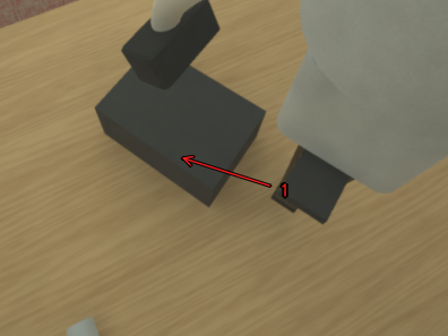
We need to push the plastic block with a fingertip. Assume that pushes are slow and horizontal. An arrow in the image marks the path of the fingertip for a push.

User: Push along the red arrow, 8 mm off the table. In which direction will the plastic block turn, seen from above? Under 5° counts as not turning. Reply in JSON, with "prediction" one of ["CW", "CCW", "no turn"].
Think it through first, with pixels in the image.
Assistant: The push goes from (269, 185) to (183, 158).
In the image, it goes mostly left.
The center of mass is at (180, 123). Projected to the push's height, it's at (180, 130).
The push's line passes below the center of mass.
Pushing left, below the center of mass, turns it clockwise.
Answer: {"prediction": "CW"}
